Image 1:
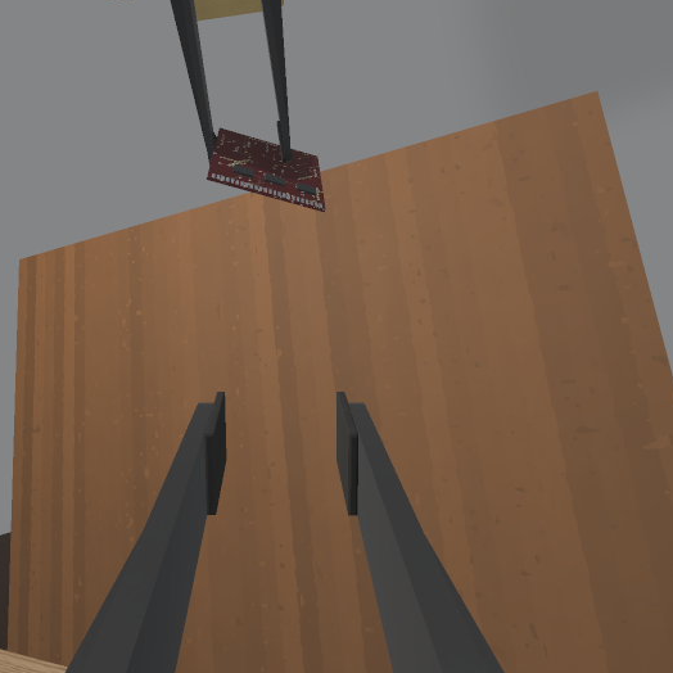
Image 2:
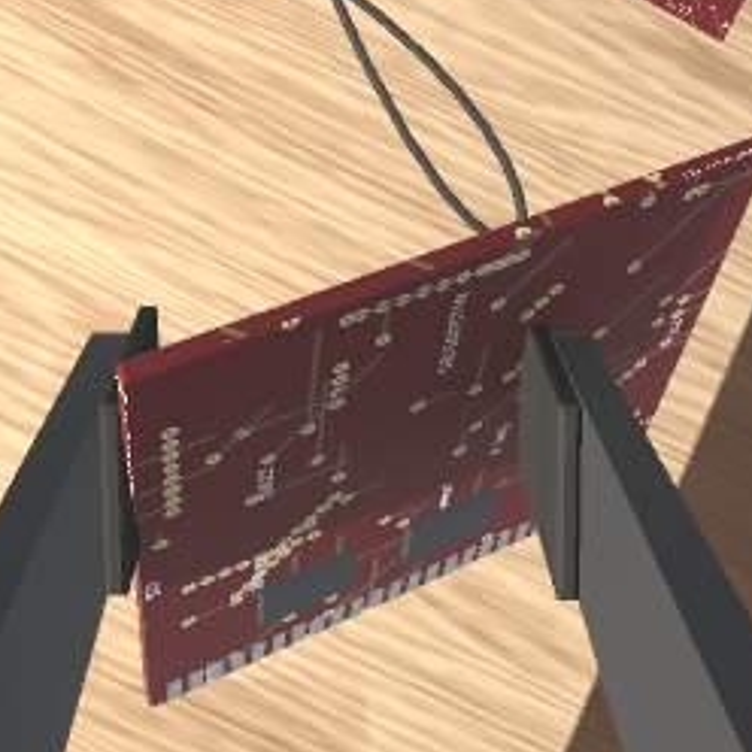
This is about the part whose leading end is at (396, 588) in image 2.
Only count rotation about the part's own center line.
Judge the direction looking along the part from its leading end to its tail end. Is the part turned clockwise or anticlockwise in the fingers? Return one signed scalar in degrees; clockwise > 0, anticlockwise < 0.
25

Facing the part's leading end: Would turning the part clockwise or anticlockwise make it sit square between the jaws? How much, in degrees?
25° anticlockwise

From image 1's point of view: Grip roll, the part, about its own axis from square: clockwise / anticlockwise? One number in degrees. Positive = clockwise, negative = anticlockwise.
25

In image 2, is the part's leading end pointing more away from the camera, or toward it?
away
